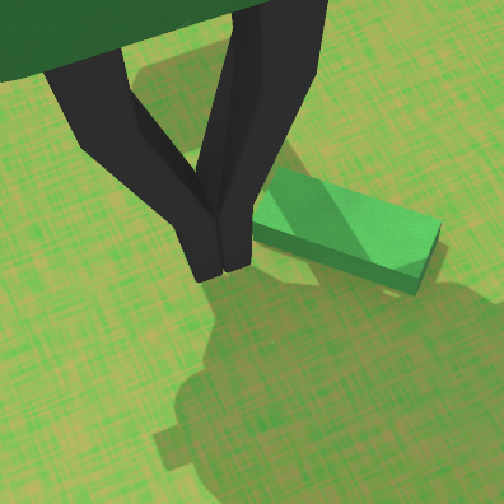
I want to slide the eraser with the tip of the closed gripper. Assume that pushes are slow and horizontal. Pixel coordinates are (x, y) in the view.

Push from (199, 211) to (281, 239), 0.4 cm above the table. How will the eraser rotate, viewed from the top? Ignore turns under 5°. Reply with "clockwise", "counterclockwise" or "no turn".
counterclockwise
